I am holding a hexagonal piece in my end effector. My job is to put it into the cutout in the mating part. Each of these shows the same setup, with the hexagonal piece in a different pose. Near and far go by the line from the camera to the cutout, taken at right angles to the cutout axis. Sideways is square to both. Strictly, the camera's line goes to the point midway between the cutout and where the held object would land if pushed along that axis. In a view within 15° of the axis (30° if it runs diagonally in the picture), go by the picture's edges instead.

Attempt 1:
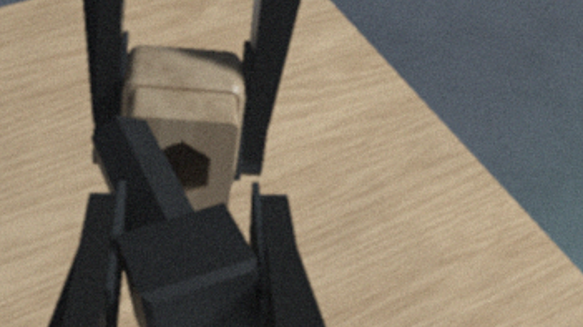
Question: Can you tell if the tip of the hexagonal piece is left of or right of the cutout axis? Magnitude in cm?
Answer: 0.96 cm left
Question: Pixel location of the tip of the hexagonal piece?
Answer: (121,141)
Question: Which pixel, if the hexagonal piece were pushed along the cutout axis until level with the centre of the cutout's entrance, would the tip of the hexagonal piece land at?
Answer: (122,136)
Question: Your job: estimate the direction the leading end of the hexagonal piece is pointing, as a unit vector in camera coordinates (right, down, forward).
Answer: [-0.29, -0.54, 0.79]

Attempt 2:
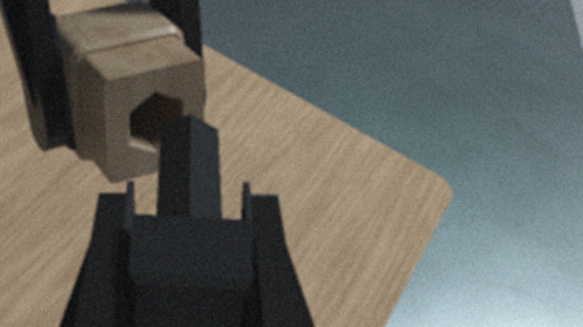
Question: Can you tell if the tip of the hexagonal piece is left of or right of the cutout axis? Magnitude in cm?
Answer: 0.15 cm right
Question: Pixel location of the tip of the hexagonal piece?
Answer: (188,142)
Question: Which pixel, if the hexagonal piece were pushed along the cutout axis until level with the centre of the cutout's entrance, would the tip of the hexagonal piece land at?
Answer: (173,127)
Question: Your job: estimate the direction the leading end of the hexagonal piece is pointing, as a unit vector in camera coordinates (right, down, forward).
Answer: [0.02, -0.55, 0.84]

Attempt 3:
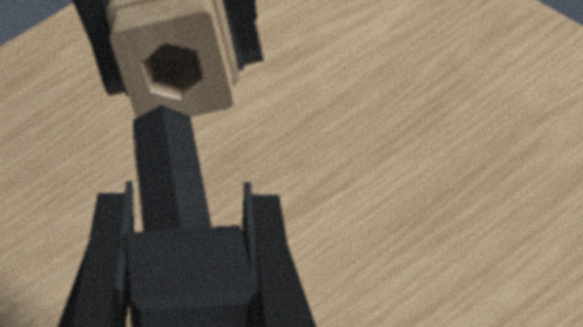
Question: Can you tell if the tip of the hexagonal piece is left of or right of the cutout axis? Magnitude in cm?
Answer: 0.14 cm left
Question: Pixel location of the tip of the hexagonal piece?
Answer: (161,131)
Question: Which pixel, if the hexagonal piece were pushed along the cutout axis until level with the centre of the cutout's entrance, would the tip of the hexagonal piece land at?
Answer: (164,80)
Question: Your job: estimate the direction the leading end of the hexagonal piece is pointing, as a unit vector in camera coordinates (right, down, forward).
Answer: [-0.10, -0.63, 0.77]

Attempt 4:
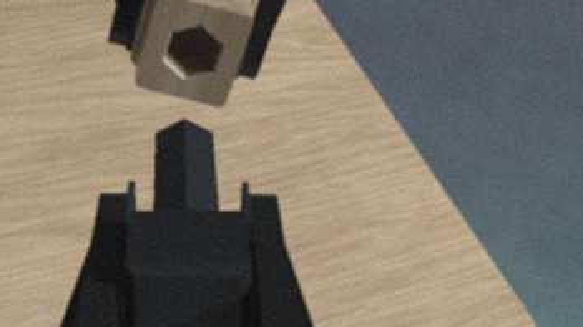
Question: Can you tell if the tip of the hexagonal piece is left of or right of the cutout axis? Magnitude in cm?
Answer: 0.13 cm left
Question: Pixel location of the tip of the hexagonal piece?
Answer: (184,147)
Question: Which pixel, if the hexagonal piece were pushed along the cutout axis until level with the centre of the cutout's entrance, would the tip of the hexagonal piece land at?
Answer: (185,72)
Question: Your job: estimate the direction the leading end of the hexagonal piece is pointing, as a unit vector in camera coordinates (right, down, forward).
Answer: [0.00, -0.50, 0.86]

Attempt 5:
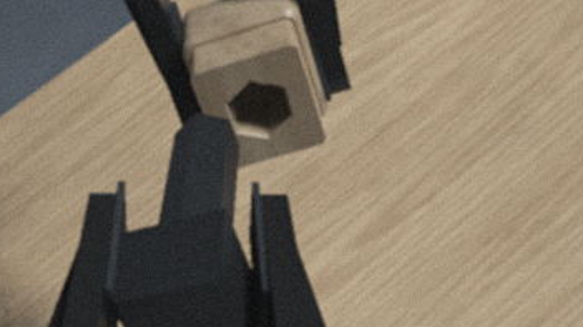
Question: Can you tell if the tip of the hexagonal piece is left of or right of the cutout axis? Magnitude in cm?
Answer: 0.87 cm left
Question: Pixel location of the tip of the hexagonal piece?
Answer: (207,139)
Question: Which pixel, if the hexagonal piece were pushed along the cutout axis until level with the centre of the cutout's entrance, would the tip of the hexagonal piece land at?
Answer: (206,123)
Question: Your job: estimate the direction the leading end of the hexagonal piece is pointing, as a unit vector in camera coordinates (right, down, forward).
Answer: [0.10, -0.57, 0.82]

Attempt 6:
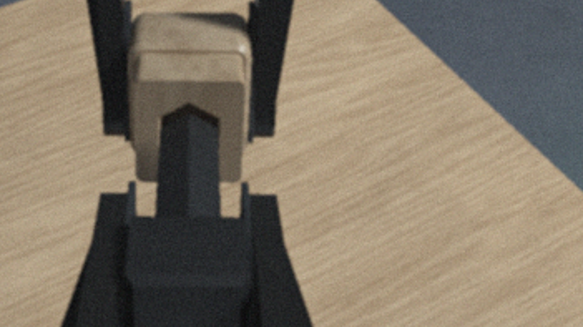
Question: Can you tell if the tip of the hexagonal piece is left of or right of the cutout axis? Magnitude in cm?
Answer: 0.00 cm
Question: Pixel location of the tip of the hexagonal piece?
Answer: (188,142)
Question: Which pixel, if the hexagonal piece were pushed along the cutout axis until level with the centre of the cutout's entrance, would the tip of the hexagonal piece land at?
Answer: (188,133)
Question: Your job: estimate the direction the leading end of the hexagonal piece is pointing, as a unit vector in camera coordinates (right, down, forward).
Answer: [0.02, -0.55, 0.84]

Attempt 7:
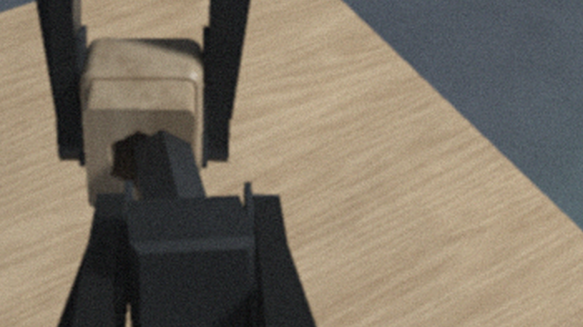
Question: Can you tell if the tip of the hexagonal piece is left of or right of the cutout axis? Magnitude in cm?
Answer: 0.37 cm right
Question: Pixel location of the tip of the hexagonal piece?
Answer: (162,159)
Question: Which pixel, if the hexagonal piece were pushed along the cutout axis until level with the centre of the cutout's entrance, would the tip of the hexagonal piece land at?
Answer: (162,155)
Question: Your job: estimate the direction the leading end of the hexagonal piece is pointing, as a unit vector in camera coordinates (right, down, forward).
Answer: [-0.09, -0.40, 0.91]

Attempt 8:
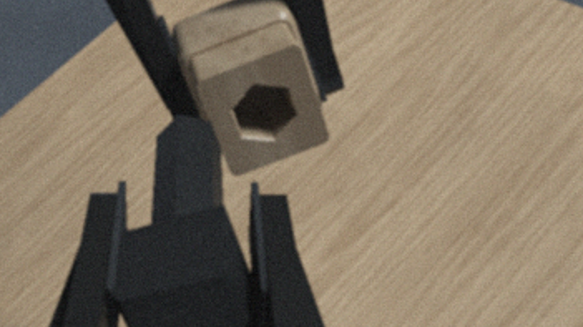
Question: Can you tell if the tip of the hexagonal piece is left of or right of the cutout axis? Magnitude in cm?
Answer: 1.31 cm left
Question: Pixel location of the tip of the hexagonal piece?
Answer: (188,142)
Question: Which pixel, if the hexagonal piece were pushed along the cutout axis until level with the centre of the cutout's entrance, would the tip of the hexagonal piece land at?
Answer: (186,131)
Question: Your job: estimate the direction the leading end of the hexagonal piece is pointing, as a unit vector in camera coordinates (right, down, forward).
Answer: [0.02, -0.55, 0.84]
